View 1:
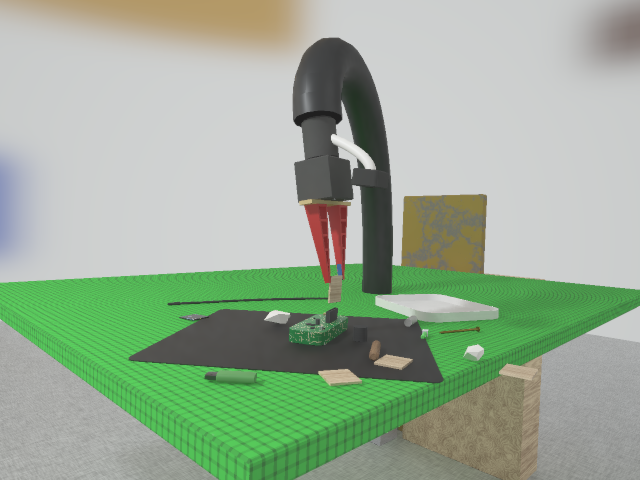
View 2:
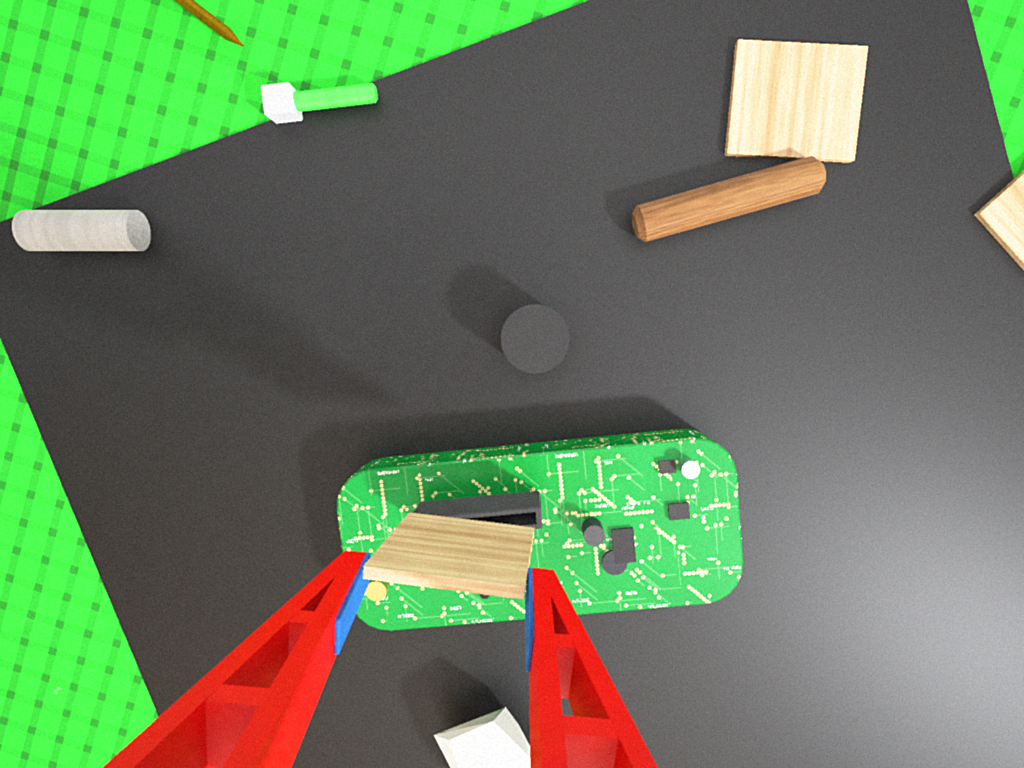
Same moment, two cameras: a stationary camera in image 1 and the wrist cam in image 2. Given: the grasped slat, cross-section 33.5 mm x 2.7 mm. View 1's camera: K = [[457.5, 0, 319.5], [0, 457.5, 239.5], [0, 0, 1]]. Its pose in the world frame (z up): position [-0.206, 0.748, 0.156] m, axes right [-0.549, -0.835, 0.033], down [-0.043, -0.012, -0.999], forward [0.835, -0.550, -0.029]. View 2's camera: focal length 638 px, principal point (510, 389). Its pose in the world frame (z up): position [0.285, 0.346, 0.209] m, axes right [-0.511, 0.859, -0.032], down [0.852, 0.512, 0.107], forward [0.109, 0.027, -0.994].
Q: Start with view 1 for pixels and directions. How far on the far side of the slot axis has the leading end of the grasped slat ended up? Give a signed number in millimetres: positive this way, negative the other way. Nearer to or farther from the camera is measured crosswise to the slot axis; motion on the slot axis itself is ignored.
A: -1
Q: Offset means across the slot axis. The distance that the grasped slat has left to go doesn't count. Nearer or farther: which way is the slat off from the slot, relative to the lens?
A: Nearer
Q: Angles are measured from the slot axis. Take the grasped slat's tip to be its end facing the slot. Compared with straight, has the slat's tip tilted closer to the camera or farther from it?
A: Closer to the camera.
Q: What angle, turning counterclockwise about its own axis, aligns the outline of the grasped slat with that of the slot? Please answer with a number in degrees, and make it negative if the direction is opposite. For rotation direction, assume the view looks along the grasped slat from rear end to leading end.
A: 12
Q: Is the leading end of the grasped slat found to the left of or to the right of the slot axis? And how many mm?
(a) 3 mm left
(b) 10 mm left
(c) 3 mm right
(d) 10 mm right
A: c
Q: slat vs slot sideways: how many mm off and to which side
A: 3 mm, right
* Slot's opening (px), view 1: (332, 309)
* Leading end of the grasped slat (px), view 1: (334, 302)
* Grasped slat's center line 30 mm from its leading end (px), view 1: (335, 282)
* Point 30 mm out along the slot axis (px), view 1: (332, 289)
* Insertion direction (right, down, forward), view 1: [-0.03, 1.00, 0.03]
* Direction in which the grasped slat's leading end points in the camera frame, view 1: [-0.07, 1.00, -0.01]
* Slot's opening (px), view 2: (475, 523)
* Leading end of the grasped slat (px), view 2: (470, 524)
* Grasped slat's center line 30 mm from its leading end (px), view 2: (450, 566)
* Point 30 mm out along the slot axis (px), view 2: (464, 563)
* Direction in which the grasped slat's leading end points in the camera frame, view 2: [0.08, -0.09, 0.99]
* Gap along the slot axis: 11 mm
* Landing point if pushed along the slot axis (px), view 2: (474, 512)
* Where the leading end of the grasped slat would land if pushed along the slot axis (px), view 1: (334, 309)
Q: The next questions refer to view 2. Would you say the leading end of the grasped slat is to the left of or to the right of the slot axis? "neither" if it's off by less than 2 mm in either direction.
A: neither
